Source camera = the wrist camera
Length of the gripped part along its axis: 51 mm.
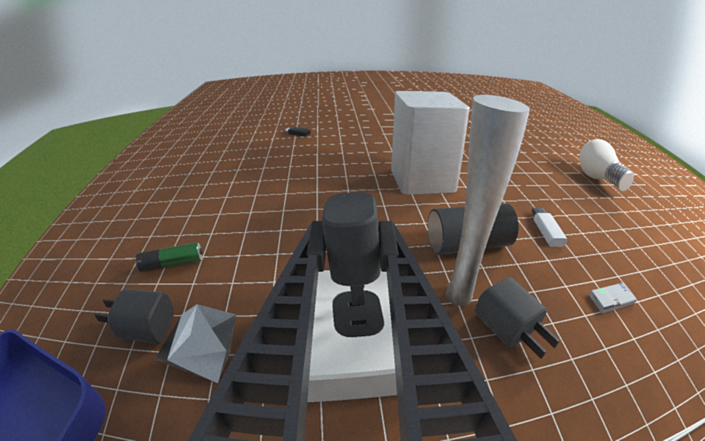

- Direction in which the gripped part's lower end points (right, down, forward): [0.09, 0.87, 0.48]
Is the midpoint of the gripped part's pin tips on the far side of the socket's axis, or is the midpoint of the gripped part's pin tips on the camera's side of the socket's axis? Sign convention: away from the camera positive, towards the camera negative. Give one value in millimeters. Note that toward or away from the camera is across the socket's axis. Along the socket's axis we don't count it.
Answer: 4
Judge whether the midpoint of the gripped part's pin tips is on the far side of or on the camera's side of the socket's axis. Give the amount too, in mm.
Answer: Far side, 4 mm
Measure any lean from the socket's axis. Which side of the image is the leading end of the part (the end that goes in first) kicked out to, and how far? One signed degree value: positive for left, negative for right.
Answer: -5.1°
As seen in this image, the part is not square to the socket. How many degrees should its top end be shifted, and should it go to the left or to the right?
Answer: 5.1 degrees, to the right
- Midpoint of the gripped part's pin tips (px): (358, 295)
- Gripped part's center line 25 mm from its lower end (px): (354, 255)
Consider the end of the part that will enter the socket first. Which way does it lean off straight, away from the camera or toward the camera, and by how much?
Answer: Toward the camera, 5.6°
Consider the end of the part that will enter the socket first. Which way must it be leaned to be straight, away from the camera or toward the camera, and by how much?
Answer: Away from the camera, 5.6°
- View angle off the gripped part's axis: 49.0 degrees
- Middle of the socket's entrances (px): (357, 312)
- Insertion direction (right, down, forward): [0.00, 0.82, 0.57]
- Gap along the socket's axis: 8 mm
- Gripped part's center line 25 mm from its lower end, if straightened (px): (359, 258)
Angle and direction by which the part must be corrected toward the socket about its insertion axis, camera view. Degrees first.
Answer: 5.7° counterclockwise
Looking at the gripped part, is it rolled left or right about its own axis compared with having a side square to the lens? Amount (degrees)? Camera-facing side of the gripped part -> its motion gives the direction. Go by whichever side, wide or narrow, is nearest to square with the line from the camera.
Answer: Left, 3.3 degrees
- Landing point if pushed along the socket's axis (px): (358, 306)
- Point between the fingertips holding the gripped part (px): (352, 229)
